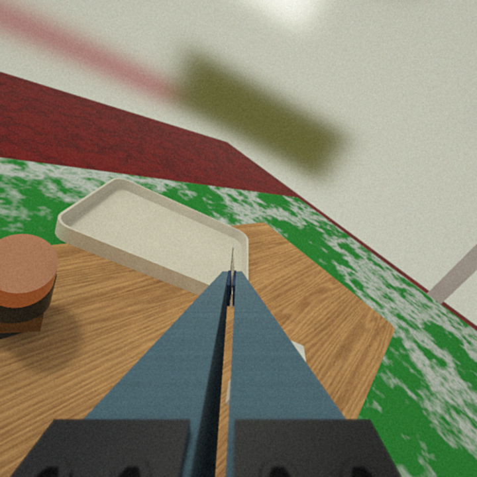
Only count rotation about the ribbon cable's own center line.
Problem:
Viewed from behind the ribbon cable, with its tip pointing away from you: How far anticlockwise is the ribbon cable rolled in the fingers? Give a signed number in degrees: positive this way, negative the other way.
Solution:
-6

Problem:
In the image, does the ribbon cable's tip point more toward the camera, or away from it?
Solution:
away
